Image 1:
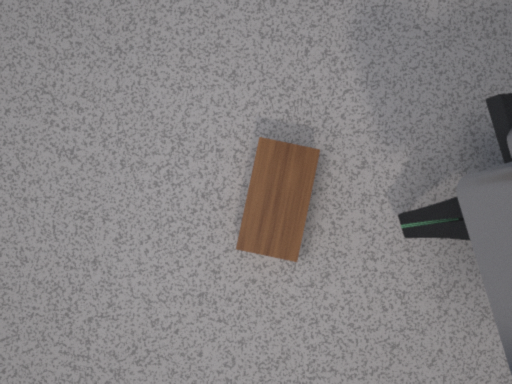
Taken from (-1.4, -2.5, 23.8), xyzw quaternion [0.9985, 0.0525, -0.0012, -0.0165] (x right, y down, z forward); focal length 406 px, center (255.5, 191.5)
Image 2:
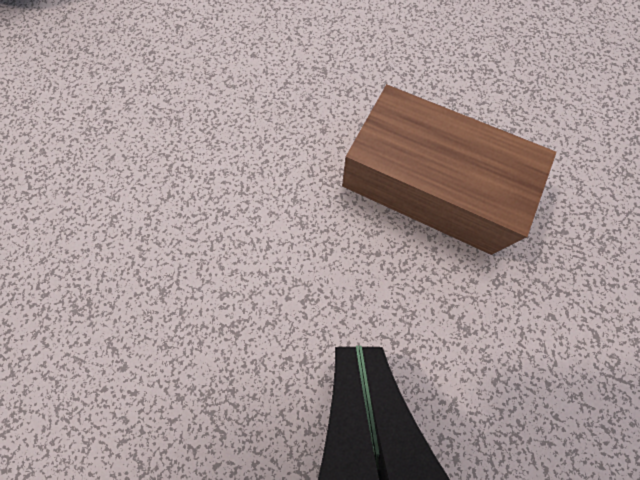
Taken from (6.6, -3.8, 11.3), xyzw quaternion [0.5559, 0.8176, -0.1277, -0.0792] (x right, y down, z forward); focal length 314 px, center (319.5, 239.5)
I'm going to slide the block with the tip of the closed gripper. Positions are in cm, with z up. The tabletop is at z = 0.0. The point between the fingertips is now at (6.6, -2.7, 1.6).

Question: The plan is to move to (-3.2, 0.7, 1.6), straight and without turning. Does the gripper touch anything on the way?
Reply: Yes

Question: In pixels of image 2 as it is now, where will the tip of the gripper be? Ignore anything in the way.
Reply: (536, 122)

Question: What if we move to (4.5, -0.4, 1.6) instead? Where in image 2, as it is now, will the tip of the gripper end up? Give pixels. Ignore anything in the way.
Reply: (452, 312)

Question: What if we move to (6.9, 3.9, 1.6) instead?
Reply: (589, 457)

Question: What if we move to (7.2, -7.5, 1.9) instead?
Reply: (198, 305)
